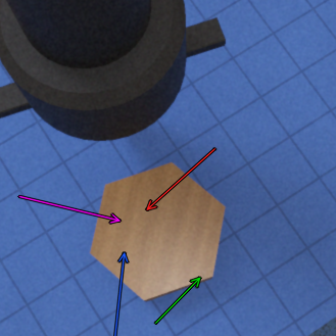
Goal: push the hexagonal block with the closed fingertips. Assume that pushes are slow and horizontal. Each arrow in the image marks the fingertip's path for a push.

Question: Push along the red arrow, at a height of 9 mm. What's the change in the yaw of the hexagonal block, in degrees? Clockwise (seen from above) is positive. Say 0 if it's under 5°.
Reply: -23
